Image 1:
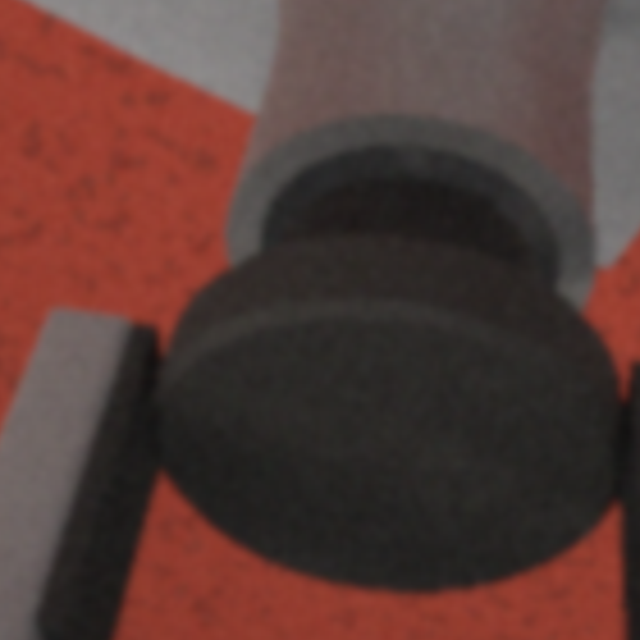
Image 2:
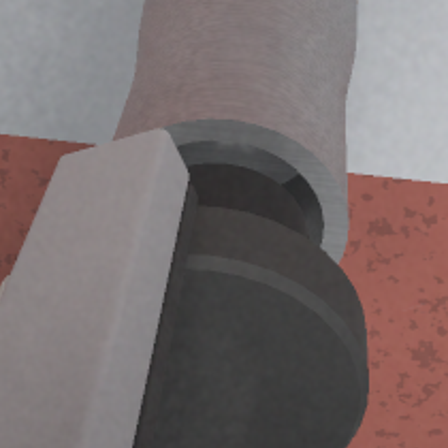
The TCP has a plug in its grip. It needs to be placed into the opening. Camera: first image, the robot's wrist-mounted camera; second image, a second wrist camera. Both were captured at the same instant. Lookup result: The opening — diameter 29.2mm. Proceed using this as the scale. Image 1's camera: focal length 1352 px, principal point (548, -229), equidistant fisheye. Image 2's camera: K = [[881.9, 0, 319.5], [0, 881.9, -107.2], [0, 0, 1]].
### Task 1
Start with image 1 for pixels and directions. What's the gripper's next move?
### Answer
It's lined up and straight, so slide it straight in.
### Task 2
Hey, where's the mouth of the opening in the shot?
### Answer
(409, 261)
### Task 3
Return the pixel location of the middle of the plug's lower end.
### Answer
(407, 274)
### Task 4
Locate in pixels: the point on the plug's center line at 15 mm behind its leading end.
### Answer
(393, 390)
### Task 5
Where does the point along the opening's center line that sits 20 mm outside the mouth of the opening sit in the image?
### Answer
(389, 415)
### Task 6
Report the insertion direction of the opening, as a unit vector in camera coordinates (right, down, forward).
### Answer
[0.00, -0.37, 0.93]
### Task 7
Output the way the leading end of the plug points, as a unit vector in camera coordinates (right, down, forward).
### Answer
[0.00, -0.38, 0.93]
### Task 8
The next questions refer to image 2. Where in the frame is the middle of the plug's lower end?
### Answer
(218, 235)
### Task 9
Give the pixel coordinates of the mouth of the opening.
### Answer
(219, 225)
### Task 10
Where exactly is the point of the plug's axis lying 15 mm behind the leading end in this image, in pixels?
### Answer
(204, 326)
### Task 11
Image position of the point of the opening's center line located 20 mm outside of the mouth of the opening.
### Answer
(201, 347)
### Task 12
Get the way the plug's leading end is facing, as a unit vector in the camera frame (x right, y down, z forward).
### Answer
[0.01, -0.38, 0.93]
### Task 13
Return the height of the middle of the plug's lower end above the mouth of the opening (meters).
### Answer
0.0019
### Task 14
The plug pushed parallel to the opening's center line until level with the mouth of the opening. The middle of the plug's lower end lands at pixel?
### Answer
(220, 225)
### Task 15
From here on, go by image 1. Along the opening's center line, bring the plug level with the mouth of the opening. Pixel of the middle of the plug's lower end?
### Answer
(409, 261)
